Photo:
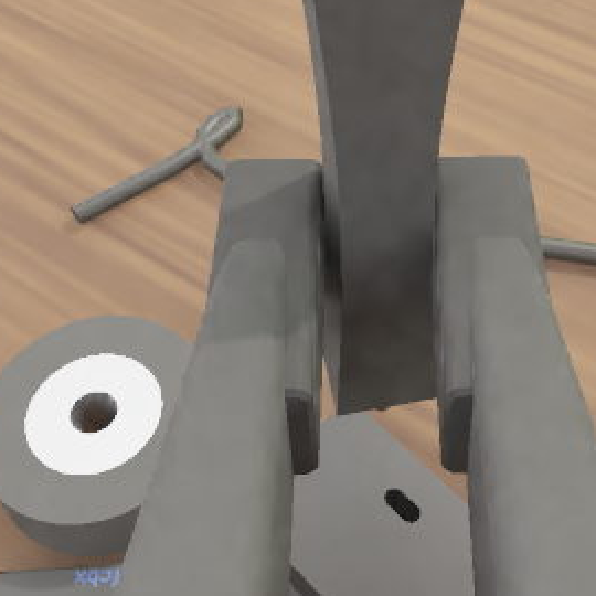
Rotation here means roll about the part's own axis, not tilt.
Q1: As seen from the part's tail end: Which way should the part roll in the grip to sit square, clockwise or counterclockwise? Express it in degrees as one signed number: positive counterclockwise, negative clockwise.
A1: -12
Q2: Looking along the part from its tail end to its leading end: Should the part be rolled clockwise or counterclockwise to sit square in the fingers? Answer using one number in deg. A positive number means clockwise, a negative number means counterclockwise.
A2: 12
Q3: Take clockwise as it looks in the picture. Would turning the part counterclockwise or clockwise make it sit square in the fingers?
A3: clockwise
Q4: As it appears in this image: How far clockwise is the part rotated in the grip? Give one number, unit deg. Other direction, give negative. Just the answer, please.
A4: -12
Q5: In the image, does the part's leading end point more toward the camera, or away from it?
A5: away
